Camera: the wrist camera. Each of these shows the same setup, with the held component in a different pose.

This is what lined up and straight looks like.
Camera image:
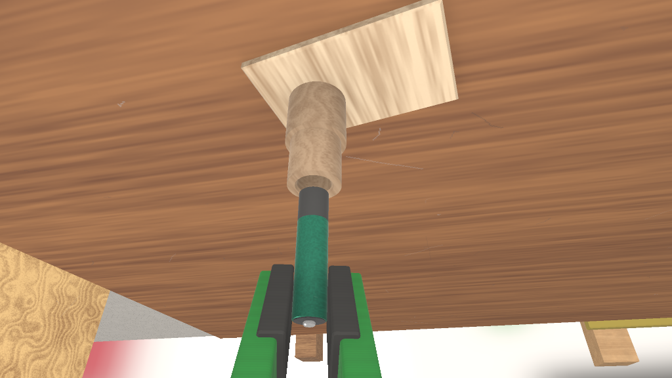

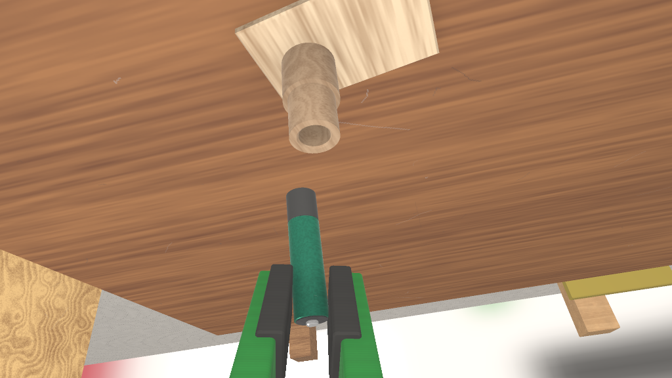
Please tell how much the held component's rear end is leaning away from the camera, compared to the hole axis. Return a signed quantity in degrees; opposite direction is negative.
-1
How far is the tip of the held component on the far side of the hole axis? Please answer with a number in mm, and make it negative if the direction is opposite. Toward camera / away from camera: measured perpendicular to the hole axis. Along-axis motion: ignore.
3
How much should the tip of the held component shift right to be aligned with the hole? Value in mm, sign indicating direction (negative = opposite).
7
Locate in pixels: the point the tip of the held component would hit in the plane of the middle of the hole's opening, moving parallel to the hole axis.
(297, 143)
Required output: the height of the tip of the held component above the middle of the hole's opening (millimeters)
24

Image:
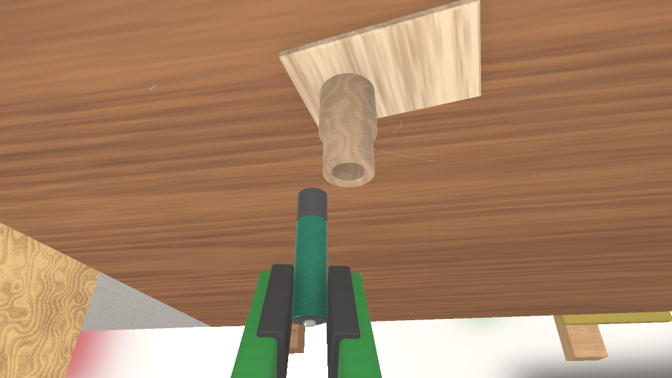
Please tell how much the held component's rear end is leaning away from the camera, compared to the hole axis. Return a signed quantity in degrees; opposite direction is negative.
-3
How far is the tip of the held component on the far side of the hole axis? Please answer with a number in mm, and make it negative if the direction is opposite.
-2
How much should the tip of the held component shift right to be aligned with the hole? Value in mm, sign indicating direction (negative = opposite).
13
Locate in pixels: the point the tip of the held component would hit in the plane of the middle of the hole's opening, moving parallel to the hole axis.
(313, 170)
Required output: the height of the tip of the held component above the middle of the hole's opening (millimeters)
11

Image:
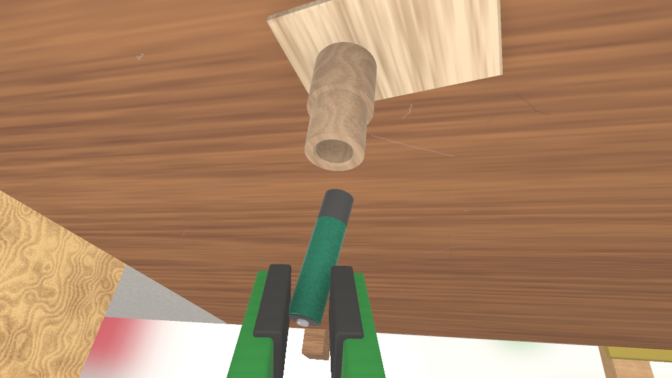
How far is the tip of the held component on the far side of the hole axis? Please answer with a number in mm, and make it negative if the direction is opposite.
17
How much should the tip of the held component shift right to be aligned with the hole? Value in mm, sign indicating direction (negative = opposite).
-4
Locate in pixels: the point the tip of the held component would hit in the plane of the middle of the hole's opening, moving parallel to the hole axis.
(341, 182)
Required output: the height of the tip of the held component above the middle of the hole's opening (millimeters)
6

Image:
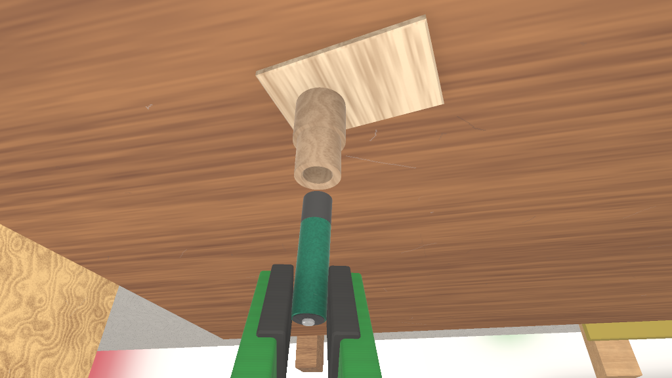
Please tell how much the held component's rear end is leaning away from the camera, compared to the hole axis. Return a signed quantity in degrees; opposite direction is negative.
-4
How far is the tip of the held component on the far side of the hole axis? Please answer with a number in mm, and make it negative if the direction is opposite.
-12
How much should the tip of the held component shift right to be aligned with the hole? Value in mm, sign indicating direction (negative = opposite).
0
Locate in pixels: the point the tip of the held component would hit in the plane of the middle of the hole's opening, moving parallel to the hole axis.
(319, 158)
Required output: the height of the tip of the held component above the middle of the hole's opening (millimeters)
19

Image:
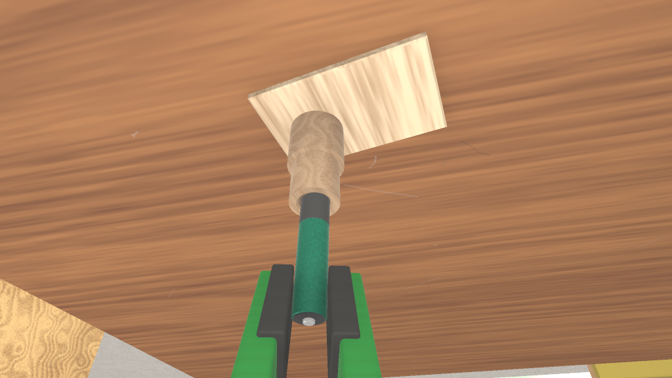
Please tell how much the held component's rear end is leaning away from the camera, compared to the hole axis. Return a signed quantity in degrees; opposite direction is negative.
0
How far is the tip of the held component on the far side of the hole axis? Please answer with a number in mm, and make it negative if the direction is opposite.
-6
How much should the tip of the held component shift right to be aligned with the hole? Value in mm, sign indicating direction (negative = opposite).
0
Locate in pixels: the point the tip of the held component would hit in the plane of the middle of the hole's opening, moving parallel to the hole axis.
(315, 194)
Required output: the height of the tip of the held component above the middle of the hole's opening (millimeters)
3

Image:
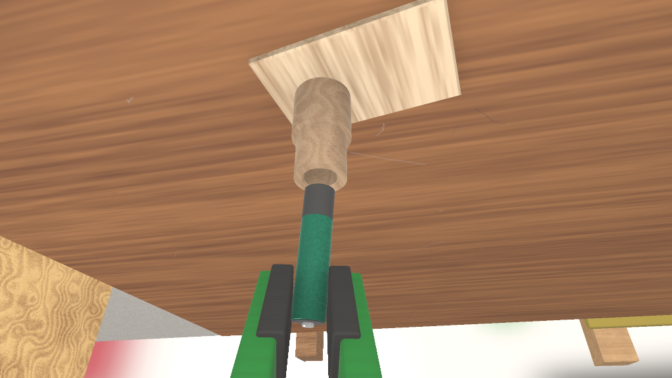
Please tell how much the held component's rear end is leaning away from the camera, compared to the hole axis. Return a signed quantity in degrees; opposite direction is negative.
5
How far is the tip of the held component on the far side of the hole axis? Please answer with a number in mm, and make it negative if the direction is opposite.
-4
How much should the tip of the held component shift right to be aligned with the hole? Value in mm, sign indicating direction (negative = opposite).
0
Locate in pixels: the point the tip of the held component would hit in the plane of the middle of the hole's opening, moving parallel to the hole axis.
(320, 172)
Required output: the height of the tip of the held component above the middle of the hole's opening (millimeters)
7

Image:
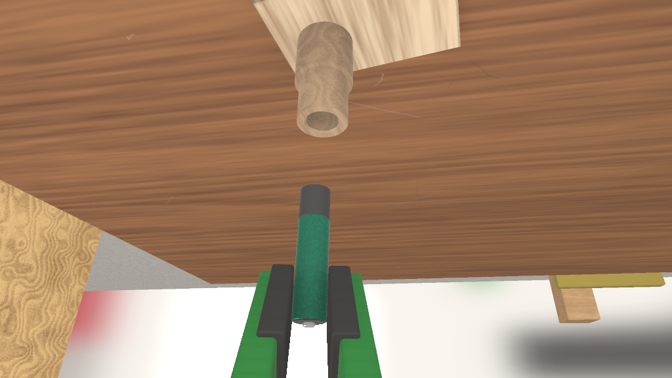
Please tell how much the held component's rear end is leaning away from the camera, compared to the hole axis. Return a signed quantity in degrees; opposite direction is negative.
-2
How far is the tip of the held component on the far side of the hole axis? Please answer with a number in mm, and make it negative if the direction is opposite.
1
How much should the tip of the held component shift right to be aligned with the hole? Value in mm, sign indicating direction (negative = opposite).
2
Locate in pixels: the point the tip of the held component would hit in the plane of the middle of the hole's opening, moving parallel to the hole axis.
(318, 123)
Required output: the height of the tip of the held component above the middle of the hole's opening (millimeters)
29
